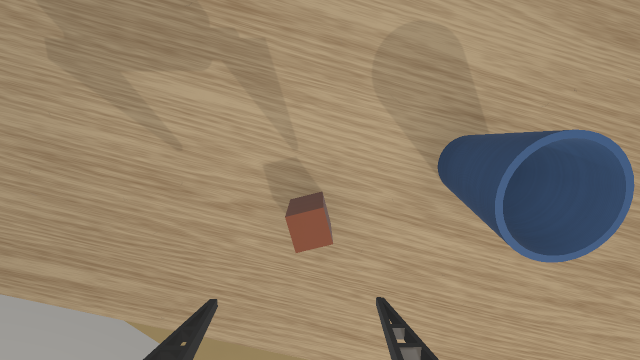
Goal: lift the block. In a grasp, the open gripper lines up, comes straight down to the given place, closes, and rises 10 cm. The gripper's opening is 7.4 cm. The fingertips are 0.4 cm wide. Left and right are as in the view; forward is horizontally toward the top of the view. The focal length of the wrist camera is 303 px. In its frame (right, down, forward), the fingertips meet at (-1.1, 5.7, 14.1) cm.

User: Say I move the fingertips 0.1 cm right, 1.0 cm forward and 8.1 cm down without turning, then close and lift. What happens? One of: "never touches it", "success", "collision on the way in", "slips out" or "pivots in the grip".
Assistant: success

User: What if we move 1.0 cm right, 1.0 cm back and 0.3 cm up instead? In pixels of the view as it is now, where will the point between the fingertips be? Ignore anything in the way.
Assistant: (318, 324)

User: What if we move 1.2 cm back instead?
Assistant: (297, 324)

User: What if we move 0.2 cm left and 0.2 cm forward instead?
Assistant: (292, 298)

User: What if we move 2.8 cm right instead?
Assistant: (357, 301)

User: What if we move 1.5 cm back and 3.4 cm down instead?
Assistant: (301, 289)

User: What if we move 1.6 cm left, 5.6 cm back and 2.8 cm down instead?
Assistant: (274, 356)

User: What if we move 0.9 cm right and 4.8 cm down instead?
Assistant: (316, 254)
